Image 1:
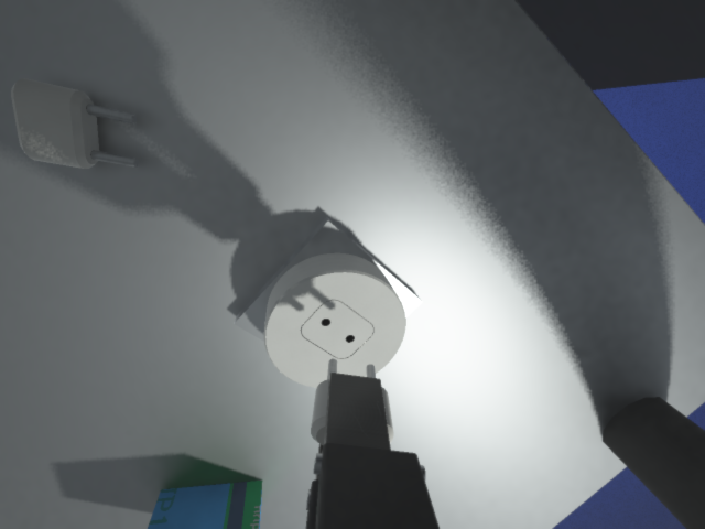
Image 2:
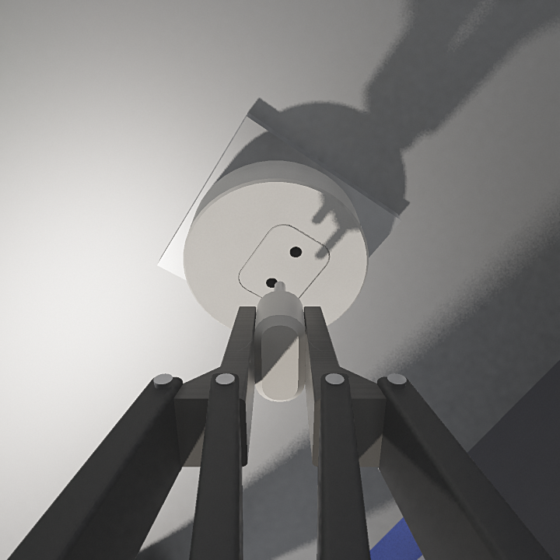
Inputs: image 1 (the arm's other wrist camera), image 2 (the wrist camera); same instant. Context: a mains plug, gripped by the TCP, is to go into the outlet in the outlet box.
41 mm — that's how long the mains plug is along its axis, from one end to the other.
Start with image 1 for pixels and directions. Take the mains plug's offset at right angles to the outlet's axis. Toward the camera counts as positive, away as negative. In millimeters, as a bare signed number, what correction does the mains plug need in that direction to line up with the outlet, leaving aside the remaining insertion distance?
3
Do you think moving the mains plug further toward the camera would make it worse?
No
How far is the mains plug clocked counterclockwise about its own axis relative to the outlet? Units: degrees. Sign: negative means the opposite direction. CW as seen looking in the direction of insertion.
34
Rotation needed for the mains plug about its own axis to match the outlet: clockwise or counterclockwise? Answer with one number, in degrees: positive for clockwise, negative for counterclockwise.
34
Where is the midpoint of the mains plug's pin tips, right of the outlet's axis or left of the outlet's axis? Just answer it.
Right
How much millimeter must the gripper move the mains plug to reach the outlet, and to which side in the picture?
3 mm to the left
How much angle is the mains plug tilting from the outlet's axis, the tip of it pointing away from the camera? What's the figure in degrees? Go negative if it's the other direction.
3
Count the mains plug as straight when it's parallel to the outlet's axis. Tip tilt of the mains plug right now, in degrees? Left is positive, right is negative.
-10°
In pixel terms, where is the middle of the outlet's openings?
(338, 330)
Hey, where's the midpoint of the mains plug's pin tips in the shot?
(351, 364)
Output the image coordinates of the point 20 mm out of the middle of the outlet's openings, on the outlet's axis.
(343, 354)
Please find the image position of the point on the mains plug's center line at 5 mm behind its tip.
(351, 371)
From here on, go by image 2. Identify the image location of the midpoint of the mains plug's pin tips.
(279, 307)
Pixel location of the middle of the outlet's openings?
(283, 267)
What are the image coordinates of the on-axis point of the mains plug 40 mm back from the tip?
(279, 362)
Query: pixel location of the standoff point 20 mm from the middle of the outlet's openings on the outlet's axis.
(284, 292)
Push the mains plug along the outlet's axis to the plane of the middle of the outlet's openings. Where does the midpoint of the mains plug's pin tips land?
(279, 274)
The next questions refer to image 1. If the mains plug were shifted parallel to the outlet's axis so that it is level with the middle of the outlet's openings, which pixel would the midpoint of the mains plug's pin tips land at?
(343, 333)
